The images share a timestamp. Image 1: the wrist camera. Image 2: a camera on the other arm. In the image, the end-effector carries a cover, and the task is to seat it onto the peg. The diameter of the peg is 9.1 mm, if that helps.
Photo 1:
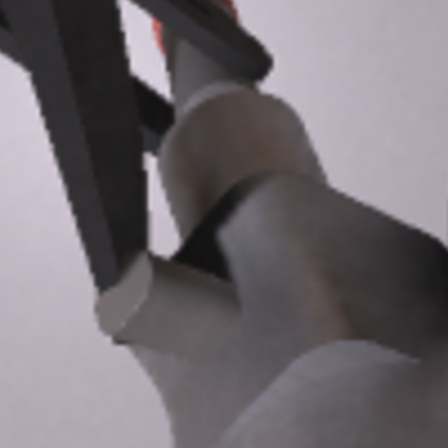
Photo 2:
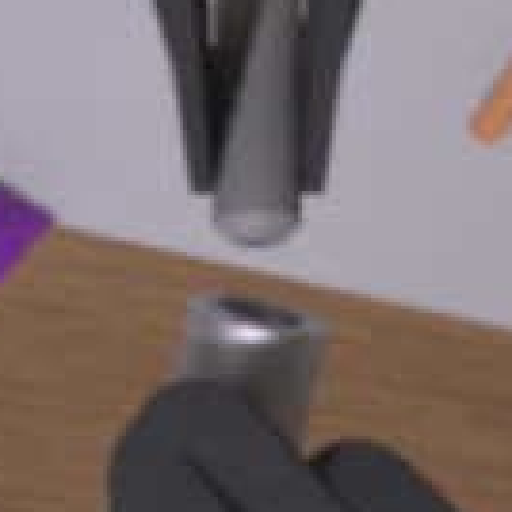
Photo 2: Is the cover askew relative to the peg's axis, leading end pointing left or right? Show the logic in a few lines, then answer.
Leading end at (261, 312)
10 mm back along its center line: (239, 405)
If it were straight, that would be at (261, 411)
The difference has a component of 21.8 px left
At about 9.92 px/mm, that's 21.8 / 9.92 = 2.2 mm
Its tail end leans asin(2.2 / 10) = 13° that way, so its leading end points right
So: Right

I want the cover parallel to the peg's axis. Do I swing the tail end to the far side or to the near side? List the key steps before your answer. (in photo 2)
If it were straight, the cover would be seen about 79° from end-on
It's seen about 101° from end-on
Its tail end leans 101 - 79 = 22° to the far side, so its leading end points to the near side
So: Near side

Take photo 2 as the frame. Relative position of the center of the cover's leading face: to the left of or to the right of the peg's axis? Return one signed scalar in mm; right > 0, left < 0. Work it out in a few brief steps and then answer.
Leading end at (261, 312), peg at (257, 241)
Gap along the axis ≈ 7.4 mm
Pushed straight on, it lands at (261, 240)
Its miss has a component of 3.9 px right
Scale that way ≈ 9.9 px/mm
Offset = 3.9 / 9.9 = 0.4 mm
So: +0.4
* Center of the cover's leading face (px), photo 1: (231, 152)
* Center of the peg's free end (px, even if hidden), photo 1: (226, 135)
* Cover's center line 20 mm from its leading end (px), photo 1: (291, 306)
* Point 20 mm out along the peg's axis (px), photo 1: (245, 203)
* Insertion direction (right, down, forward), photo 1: [-0.11, -0.55, 0.83]
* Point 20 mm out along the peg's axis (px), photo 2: (257, 438)
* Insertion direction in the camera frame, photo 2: [0.00, -0.99, 0.11]
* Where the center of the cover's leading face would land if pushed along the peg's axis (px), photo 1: (224, 129)
